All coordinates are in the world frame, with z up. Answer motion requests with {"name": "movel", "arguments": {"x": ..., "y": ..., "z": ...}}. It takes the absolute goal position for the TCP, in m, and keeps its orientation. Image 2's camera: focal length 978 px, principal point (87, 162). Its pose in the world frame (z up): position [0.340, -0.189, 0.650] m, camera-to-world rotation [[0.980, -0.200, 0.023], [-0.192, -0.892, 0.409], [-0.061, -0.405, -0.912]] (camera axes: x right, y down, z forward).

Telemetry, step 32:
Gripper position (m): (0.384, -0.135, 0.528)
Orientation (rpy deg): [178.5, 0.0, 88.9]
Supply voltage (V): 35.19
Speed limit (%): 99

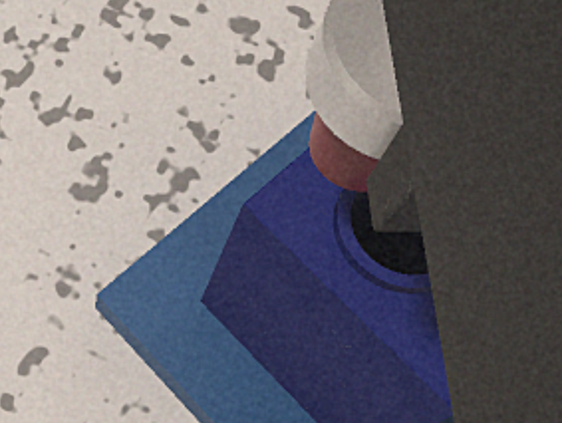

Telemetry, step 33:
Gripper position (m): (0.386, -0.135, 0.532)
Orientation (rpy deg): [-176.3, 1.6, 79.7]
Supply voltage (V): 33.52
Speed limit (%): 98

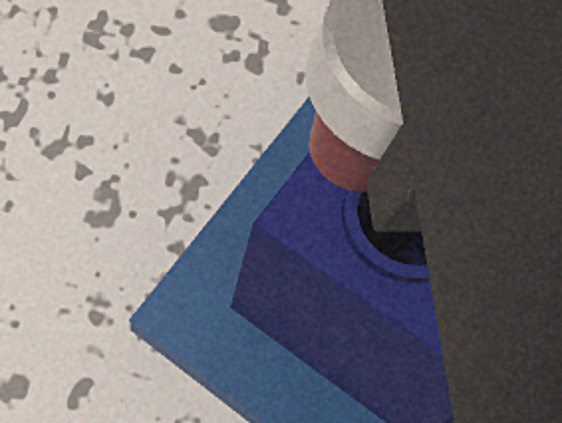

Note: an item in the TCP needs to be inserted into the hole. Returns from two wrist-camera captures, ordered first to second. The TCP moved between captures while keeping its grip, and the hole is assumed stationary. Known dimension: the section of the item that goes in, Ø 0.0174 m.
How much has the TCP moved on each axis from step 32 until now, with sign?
(0.002, 0.000, 0.004)
